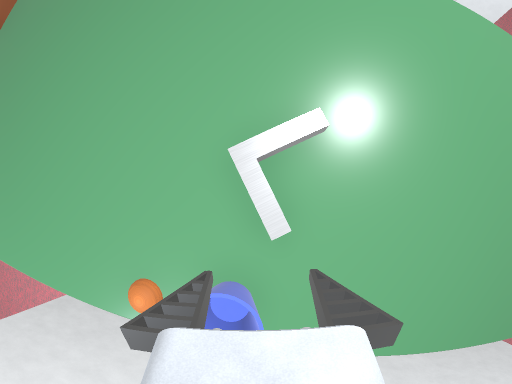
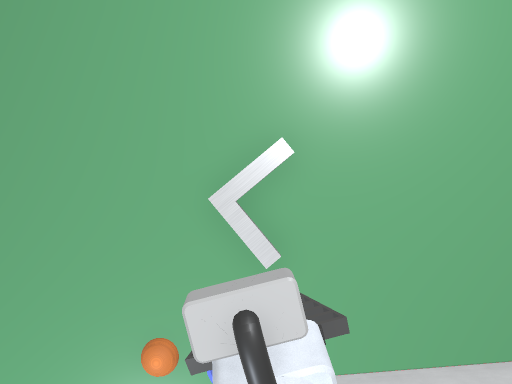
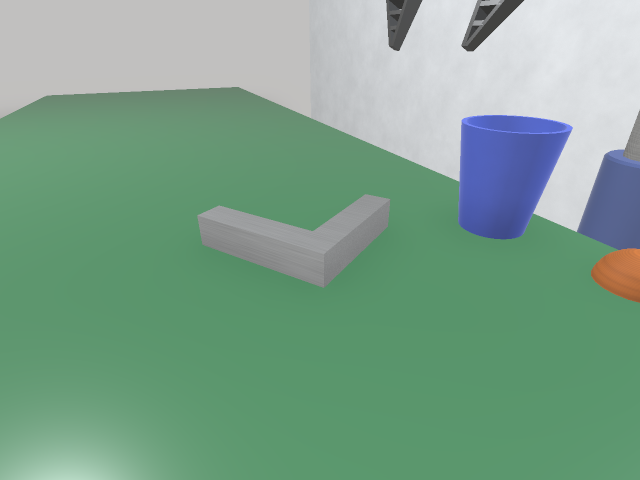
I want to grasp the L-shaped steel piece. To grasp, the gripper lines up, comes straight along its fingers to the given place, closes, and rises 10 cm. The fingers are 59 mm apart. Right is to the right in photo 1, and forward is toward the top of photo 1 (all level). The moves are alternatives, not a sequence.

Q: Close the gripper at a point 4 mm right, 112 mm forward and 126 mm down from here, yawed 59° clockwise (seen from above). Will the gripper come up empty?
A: No

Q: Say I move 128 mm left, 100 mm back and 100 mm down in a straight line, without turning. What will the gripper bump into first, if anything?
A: The cup

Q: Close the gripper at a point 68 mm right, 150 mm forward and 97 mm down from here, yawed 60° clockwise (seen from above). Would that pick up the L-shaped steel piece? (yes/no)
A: no

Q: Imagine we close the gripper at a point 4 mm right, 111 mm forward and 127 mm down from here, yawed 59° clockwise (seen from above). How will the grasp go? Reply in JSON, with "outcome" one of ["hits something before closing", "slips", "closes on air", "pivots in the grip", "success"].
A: {"outcome": "success"}

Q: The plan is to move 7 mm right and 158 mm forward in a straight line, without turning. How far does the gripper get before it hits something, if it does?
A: All the way
